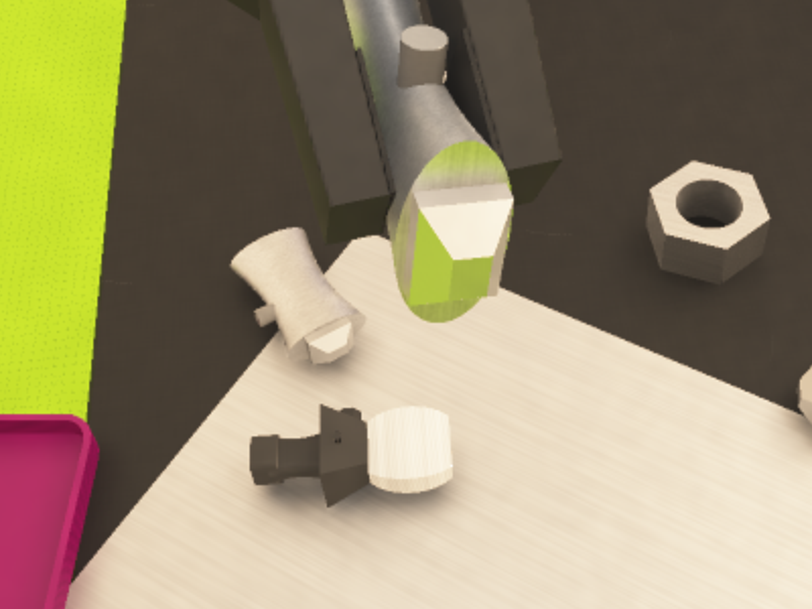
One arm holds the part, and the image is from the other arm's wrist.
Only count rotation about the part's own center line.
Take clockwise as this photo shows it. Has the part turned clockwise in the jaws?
Yes
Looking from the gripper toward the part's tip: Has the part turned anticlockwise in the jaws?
Yes
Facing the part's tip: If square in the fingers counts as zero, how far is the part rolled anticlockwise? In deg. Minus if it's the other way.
-7.9
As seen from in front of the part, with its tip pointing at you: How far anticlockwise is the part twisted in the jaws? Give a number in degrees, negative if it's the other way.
-7.9
